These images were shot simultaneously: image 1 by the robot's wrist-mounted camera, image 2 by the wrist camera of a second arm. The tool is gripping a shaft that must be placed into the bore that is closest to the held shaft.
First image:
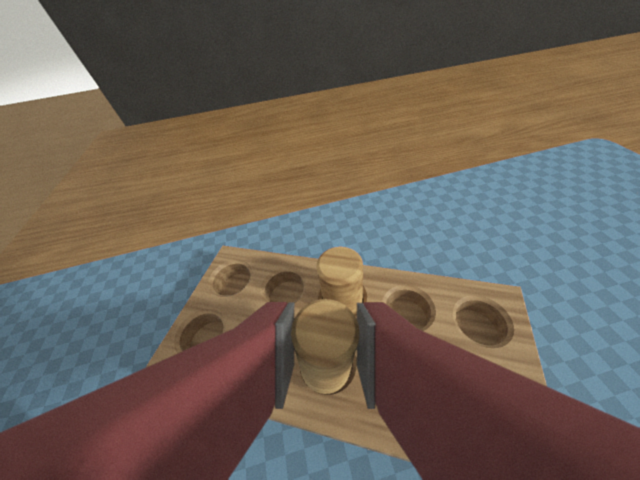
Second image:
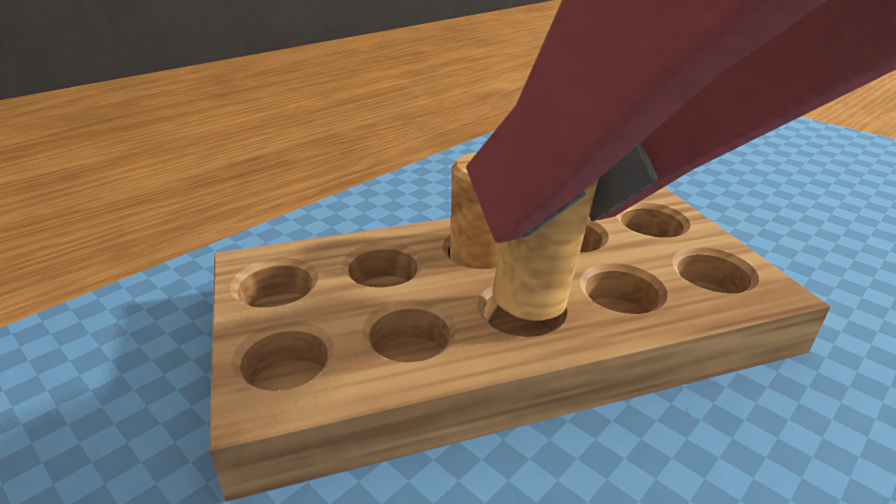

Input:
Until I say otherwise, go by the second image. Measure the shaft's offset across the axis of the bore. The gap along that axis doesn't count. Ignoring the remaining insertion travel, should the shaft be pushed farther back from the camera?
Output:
Yes.
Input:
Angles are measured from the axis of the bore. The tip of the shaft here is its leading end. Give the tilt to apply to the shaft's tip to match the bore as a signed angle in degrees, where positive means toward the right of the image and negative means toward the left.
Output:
+5°
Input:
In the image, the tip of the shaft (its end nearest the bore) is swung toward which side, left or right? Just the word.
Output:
left
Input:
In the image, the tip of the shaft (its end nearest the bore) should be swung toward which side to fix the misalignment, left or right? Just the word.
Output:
right
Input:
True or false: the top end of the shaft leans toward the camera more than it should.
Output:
False
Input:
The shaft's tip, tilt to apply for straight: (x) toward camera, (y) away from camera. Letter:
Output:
y
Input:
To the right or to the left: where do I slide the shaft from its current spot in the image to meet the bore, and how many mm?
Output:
To the left, 1.7 mm
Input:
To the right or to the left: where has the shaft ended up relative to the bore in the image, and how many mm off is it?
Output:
To the right, 1.7 mm
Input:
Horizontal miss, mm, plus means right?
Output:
1.7 mm
